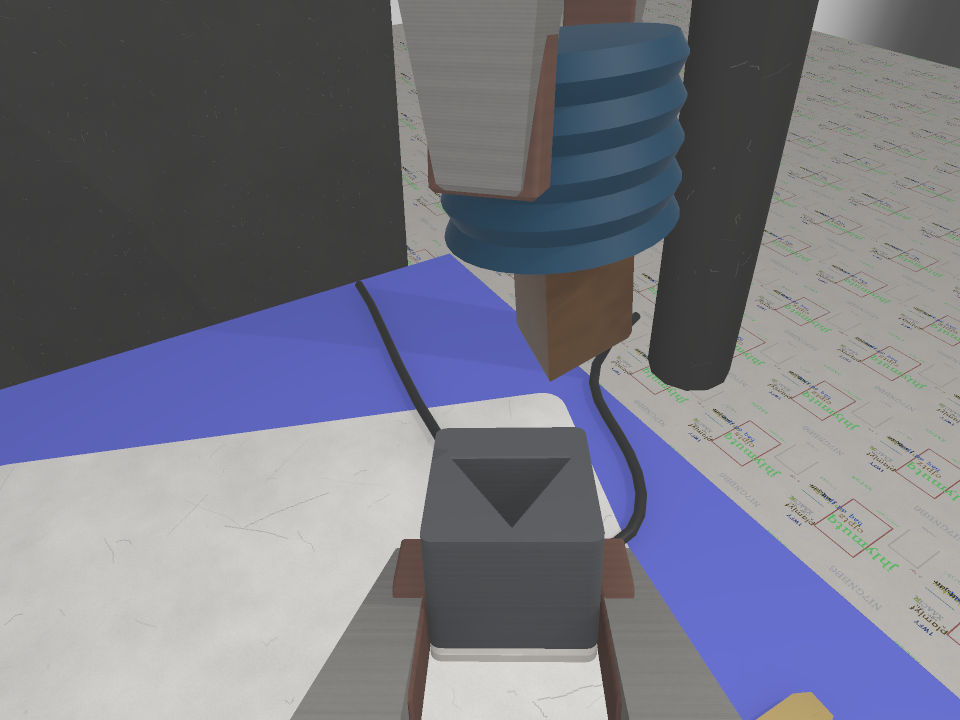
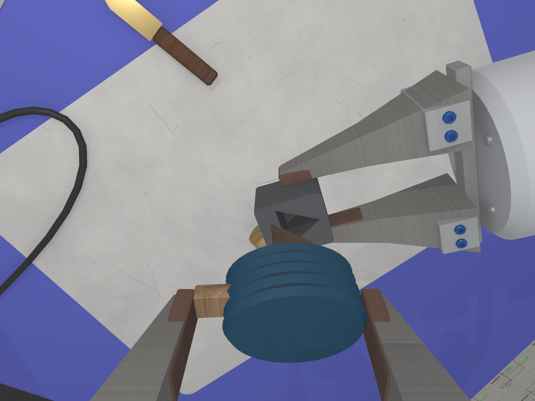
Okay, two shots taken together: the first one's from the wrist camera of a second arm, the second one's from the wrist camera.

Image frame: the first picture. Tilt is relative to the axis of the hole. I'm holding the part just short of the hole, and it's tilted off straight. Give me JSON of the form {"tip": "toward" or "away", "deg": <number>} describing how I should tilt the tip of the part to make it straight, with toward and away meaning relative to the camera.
{"tip": "toward", "deg": 2}
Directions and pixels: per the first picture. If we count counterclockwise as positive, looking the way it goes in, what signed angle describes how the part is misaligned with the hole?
-17°
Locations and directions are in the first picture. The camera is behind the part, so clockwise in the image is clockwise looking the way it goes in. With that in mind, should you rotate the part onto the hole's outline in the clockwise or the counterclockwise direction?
Rotate it in the counterclockwise direction.
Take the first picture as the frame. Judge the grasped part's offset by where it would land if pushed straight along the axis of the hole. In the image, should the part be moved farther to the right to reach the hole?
No
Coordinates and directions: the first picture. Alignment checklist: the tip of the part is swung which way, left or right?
right
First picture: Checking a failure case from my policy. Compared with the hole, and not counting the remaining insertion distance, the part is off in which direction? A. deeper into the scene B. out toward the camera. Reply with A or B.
A
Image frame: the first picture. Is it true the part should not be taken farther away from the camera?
Yes
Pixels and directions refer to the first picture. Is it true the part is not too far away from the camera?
No
